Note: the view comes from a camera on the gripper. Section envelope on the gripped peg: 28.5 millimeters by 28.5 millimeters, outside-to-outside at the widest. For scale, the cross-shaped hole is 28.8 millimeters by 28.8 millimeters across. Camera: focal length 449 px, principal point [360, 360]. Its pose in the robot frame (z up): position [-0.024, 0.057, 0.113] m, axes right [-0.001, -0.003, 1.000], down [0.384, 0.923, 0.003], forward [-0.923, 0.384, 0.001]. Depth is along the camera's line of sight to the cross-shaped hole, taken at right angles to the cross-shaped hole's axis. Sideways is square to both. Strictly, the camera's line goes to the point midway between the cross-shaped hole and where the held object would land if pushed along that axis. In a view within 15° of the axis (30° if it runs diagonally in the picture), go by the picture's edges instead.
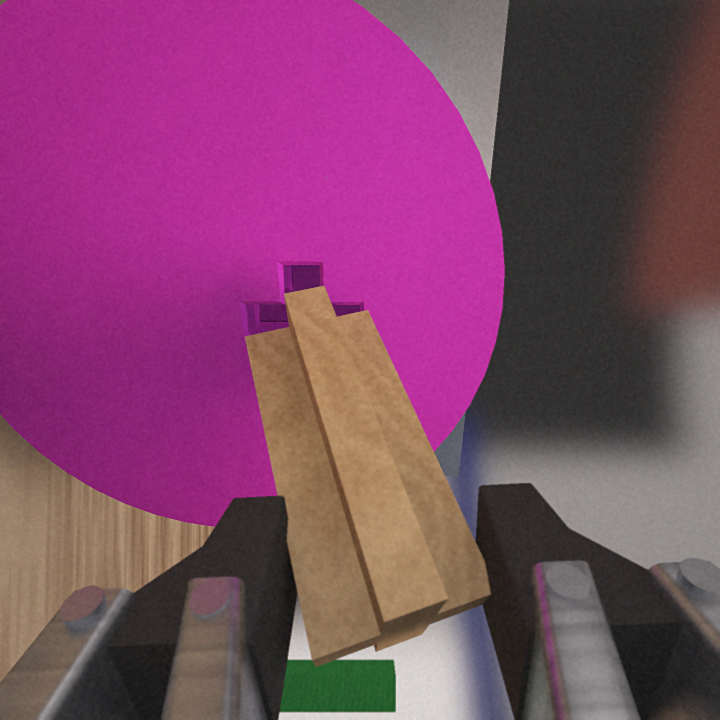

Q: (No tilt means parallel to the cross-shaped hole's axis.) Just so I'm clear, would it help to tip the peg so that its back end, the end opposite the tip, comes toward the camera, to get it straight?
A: Yes

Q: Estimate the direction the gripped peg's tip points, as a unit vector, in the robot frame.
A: [-0.84, -0.45, -0.30]

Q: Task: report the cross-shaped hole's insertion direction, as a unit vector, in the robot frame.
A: [-1.00, 0.00, 0.00]

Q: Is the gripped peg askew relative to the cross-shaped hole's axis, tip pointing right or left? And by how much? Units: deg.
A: left, 26 degrees

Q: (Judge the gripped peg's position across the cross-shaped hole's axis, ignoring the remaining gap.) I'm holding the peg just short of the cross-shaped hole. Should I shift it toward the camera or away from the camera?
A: I should shift it away from the camera.

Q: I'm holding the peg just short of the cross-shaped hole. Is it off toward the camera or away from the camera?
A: It's off toward the camera.

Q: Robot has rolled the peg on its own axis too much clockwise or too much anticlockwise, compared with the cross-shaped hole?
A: anticlockwise

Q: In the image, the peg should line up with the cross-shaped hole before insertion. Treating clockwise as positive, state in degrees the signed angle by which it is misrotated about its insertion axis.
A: -4°

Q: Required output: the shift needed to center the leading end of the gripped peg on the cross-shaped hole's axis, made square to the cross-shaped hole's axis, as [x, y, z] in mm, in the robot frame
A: [0.0, 0.1, -2.6]

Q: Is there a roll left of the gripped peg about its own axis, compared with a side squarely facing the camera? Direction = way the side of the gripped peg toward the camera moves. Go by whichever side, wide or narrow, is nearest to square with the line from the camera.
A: no

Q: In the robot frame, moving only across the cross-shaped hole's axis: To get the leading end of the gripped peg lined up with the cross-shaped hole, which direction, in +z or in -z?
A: -z

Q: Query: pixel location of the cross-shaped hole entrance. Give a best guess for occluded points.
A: [303, 322]

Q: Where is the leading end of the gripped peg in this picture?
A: [309, 335]

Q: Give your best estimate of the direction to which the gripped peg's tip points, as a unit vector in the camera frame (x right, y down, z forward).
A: [-0.30, -0.74, 0.60]

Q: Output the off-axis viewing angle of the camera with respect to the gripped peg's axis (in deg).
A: 48 degrees

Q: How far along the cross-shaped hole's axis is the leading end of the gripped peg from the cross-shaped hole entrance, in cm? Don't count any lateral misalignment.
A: 1.0 cm

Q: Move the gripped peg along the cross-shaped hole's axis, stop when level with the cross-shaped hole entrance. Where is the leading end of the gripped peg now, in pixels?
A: [313, 322]

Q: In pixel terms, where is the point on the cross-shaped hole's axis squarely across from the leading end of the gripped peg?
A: [298, 336]
